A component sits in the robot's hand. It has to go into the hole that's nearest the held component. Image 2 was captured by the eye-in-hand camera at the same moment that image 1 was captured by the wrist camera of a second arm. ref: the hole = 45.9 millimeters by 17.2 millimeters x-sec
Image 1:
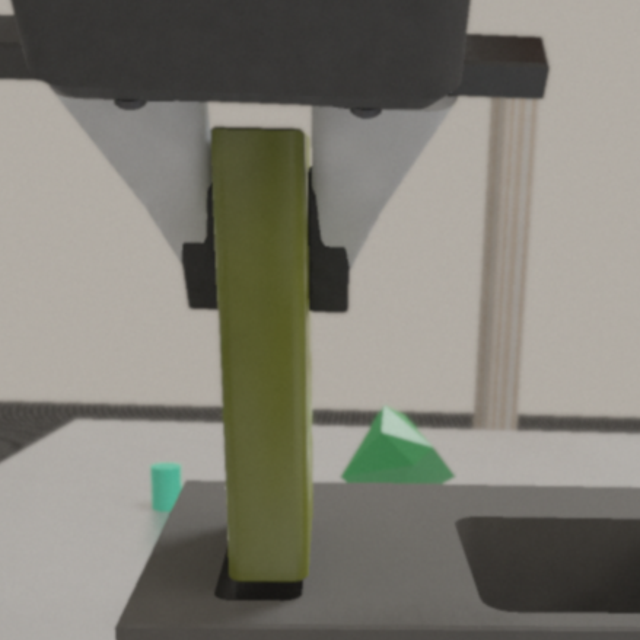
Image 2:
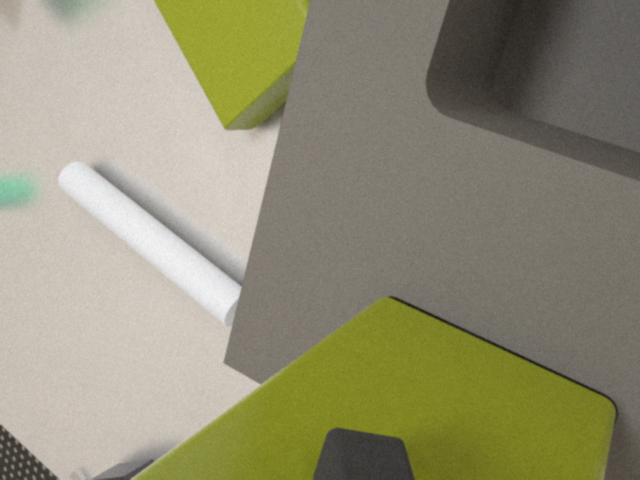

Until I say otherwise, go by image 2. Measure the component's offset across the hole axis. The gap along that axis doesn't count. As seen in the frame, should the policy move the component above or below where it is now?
Below

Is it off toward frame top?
Yes
